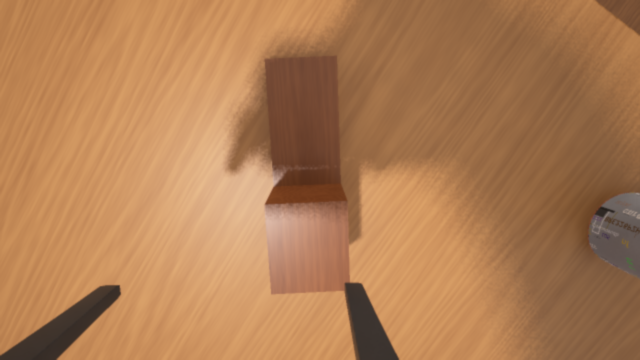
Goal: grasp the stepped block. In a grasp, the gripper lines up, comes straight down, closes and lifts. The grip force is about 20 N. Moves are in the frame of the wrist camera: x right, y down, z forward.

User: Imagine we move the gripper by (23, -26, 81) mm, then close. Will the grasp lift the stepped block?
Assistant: Yes
